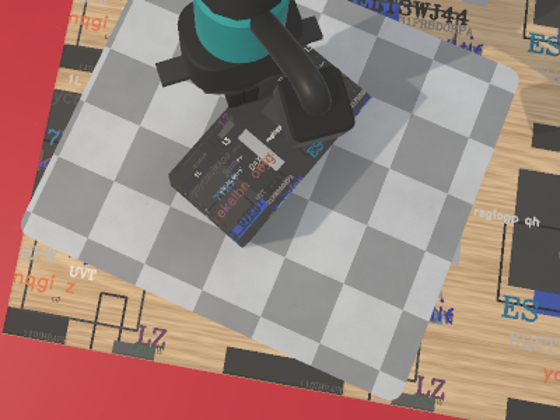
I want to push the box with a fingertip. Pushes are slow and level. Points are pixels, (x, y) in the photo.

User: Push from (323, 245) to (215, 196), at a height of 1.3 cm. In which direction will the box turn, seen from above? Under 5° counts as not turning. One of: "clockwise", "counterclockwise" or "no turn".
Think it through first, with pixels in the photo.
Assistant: In the photo, it goes mostly left.
The center of mass is at (267, 143). Projected to the push's height, it's at (265, 147).
The push's line passes below the center of mass.
Pushing left, below the center of mass, turns it clockwise.
Answer: clockwise
